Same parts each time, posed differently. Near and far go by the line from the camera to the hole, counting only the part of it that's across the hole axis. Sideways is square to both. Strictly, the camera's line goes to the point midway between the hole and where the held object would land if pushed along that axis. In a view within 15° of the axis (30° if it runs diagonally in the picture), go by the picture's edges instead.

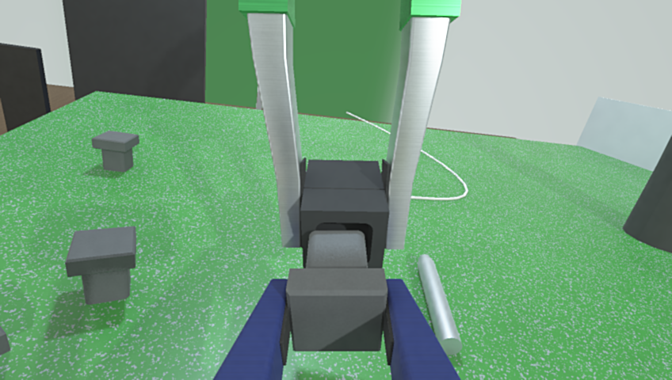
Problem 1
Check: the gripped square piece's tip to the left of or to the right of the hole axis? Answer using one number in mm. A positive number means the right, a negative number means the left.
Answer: -3
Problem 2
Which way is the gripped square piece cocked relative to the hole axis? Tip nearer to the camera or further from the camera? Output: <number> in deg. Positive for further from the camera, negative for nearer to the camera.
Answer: 0
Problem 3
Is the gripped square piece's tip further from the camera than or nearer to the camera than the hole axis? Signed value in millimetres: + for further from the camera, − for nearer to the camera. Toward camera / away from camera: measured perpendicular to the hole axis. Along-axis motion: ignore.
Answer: 0
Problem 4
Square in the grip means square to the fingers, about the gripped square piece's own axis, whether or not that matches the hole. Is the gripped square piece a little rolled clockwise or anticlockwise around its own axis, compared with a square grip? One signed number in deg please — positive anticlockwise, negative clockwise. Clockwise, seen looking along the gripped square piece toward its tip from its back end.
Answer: 0
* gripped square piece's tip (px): (336, 251)
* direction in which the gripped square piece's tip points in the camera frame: [0.00, -0.53, 0.85]

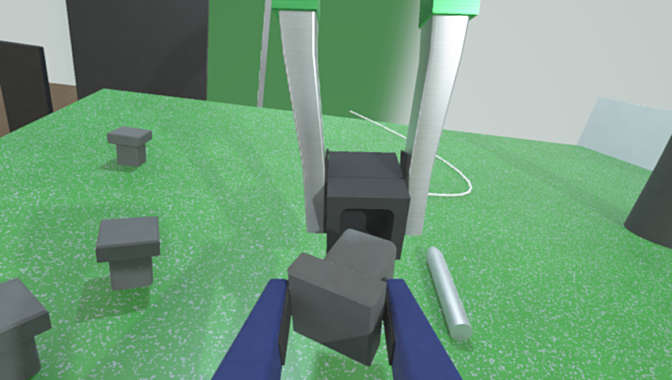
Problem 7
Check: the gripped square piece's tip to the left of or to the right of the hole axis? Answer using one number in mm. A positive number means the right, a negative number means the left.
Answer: 0
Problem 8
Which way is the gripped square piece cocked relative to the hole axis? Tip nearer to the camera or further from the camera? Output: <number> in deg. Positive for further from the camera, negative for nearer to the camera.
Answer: 5
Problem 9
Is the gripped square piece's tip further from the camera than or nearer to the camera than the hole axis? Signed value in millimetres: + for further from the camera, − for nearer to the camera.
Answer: 0
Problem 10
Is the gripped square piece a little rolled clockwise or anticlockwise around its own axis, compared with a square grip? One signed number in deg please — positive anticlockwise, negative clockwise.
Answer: 0
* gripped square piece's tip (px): (368, 256)
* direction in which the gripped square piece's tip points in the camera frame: [0.46, -0.45, 0.76]

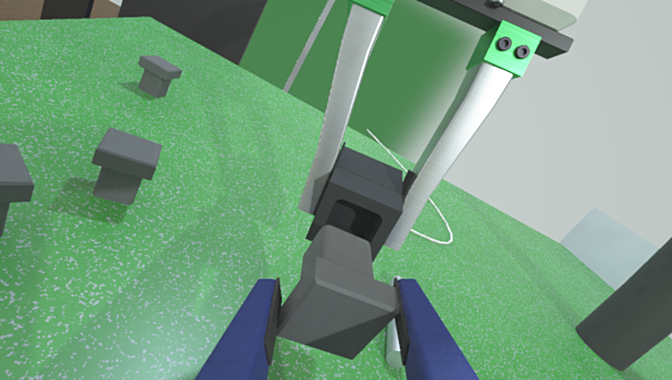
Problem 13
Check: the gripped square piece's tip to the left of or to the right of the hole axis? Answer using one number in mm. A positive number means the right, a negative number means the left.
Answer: -4
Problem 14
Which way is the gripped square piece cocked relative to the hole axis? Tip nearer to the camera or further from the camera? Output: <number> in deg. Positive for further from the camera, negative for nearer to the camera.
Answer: -2
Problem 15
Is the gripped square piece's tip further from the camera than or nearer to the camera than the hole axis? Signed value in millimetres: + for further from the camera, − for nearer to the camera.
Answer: -1
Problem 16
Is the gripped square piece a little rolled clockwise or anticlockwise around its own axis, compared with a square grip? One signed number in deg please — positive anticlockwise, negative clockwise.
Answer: -29
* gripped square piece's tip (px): (336, 251)
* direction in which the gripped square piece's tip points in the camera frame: [0.00, -0.53, 0.85]

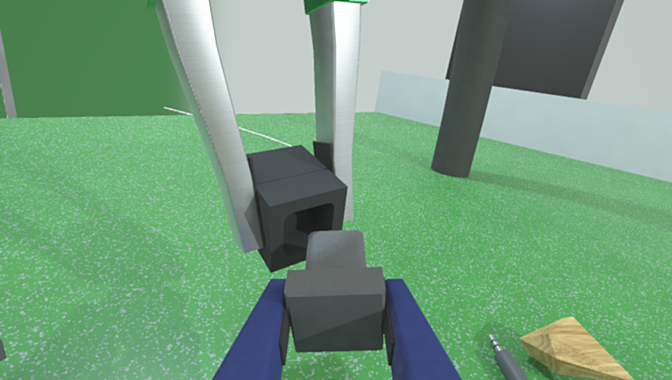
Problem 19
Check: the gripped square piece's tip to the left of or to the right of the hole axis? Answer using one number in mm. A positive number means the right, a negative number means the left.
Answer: 3
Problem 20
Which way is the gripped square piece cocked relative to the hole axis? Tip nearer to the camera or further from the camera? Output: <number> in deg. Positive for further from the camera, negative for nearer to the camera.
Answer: 19
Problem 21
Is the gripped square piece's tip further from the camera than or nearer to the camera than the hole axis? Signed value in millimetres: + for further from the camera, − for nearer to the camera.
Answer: 6
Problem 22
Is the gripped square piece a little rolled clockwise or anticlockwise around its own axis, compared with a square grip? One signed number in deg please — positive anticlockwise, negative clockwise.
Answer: 3
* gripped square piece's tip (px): (336, 251)
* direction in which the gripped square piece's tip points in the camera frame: [0.00, -0.53, 0.85]

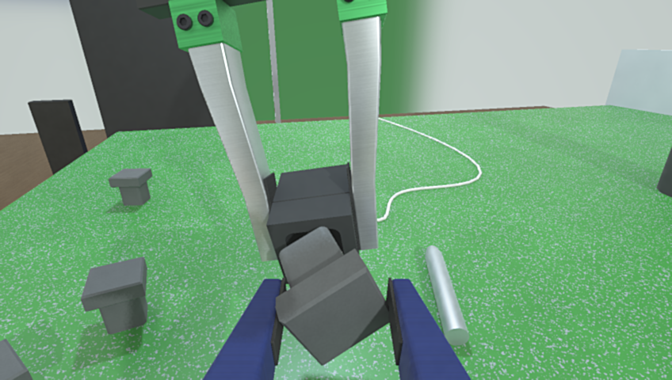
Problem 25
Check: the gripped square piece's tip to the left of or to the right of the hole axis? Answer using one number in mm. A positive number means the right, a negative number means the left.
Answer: -1
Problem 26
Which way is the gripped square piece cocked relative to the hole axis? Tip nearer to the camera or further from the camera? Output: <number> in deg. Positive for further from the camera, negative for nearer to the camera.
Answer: 5
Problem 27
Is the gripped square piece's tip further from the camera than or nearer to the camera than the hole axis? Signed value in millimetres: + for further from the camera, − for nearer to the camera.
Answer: -4
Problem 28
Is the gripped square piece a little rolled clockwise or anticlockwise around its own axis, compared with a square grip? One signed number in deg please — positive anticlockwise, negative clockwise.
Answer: 24
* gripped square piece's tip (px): (312, 255)
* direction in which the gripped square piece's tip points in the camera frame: [-0.35, -0.45, 0.82]

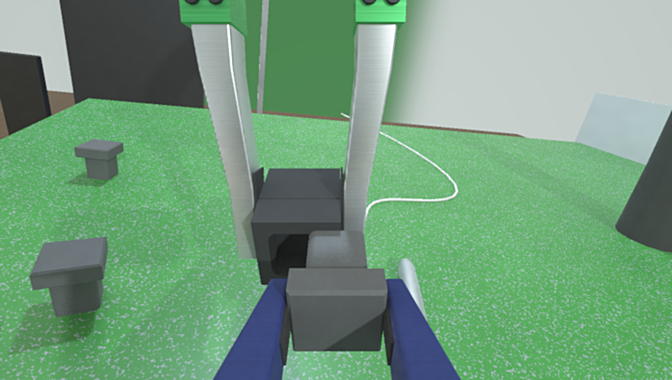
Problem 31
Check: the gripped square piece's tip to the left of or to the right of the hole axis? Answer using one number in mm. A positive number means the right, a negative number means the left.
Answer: 15
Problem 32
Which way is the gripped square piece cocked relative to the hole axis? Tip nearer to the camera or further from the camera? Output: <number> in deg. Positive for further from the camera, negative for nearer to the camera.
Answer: 0
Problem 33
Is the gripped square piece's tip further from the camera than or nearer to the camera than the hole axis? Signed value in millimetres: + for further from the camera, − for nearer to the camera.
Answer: -4
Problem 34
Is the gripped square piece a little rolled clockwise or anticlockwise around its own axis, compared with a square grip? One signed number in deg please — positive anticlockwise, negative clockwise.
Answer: 0
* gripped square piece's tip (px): (336, 251)
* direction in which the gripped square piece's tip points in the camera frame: [0.00, -0.53, 0.85]

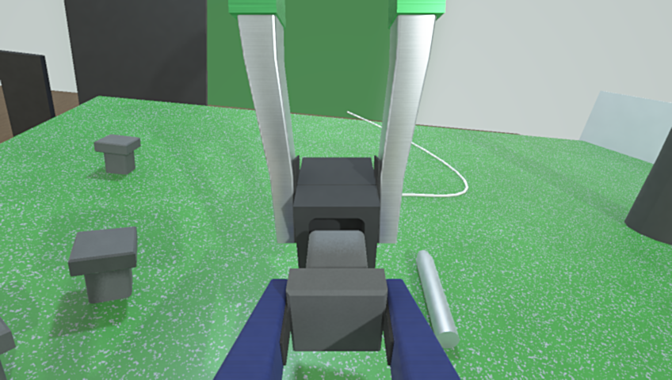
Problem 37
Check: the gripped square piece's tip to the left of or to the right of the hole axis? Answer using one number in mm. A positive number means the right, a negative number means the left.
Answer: 0
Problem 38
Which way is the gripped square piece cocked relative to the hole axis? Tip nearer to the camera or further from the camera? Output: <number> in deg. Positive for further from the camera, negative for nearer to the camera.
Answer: 0
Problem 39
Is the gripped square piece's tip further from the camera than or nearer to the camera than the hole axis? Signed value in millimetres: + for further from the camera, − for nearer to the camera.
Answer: 0
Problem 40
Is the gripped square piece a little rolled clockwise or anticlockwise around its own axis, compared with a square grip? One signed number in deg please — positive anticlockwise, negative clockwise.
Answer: 0
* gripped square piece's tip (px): (336, 251)
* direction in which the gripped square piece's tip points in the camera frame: [0.00, -0.53, 0.85]

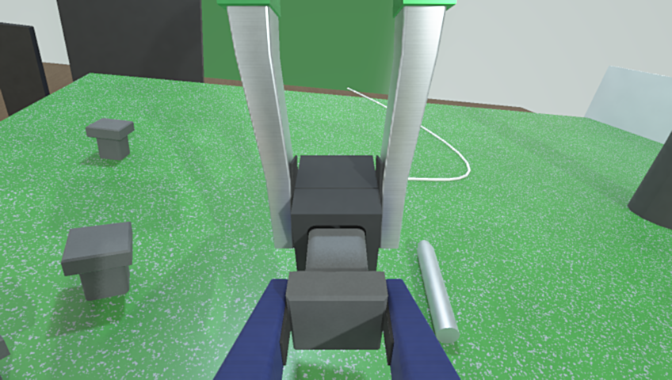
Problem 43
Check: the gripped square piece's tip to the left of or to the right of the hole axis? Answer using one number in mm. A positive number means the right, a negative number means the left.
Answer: 0
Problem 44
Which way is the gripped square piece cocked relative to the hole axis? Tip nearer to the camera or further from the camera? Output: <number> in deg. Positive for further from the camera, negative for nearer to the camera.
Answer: 0
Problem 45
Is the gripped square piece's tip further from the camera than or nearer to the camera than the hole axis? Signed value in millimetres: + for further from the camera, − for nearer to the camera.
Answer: 0
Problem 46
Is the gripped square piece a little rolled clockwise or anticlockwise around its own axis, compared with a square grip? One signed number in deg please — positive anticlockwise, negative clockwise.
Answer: 0
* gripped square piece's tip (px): (336, 248)
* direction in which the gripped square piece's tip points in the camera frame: [0.00, -0.59, 0.80]
